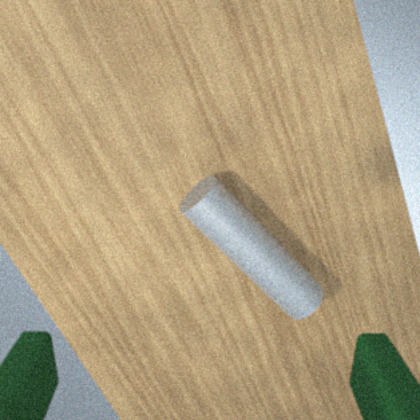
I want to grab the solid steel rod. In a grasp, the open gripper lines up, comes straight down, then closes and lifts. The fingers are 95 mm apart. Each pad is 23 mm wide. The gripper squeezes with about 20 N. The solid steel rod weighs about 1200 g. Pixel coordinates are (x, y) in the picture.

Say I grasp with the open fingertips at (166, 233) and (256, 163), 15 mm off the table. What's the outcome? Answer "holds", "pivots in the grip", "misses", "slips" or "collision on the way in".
pivots in the grip
